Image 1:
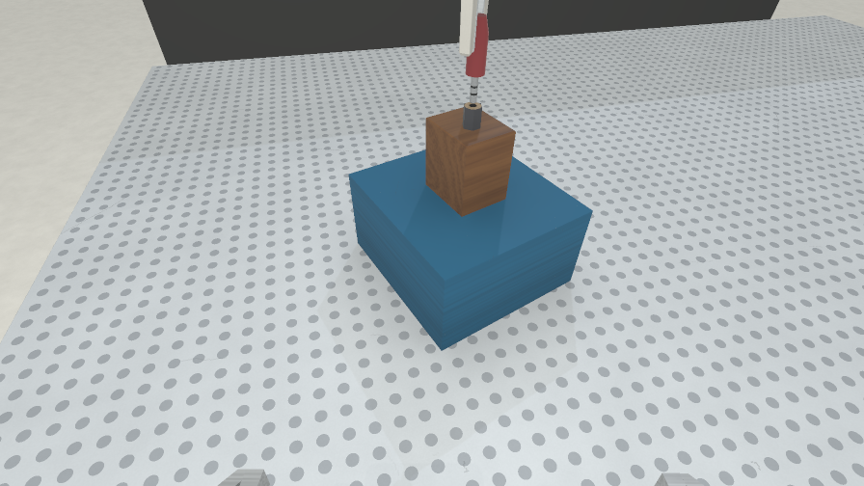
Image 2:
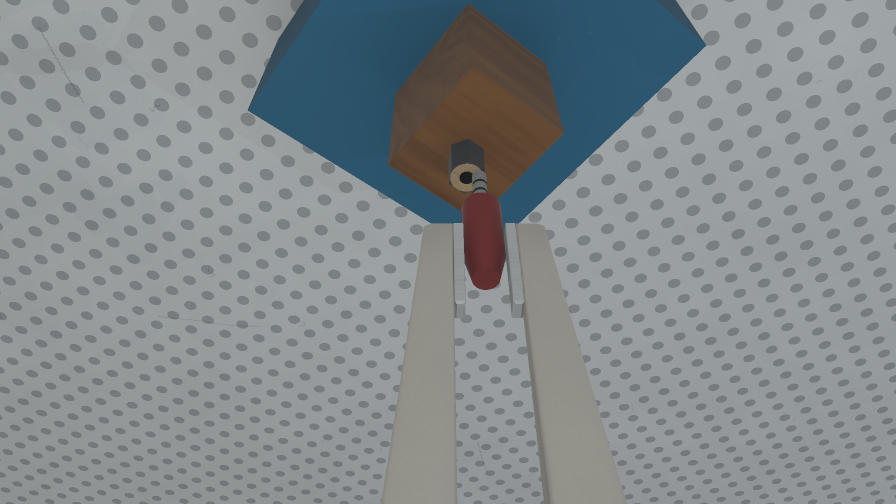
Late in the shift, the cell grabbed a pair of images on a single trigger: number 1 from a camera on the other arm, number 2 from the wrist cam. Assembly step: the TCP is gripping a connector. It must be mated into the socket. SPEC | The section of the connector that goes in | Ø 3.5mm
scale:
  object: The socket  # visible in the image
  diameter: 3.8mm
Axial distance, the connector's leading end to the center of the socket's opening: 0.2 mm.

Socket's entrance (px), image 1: [472, 105]
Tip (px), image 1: [472, 102]
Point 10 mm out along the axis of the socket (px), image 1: [474, 85]
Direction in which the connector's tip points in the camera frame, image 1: [-0.01, 0.74, 0.67]
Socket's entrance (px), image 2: [466, 177]
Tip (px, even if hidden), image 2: [478, 175]
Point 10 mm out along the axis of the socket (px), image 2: [467, 201]
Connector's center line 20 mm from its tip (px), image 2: [482, 223]
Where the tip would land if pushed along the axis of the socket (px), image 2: [478, 174]
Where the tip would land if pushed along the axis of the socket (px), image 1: [472, 102]
